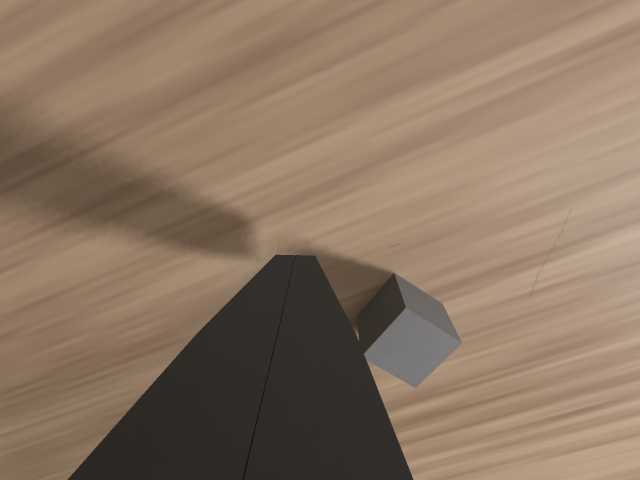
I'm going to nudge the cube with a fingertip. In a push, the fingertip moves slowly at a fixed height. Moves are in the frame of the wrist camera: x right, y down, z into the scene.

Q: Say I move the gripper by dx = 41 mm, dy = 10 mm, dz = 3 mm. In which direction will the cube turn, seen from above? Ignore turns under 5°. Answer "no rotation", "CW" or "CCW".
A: CW

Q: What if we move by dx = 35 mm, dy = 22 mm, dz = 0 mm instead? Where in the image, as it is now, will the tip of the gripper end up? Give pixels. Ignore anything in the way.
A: [392, 335]

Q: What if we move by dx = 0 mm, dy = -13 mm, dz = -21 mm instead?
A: [291, 237]

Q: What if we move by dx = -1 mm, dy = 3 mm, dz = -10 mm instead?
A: [289, 286]
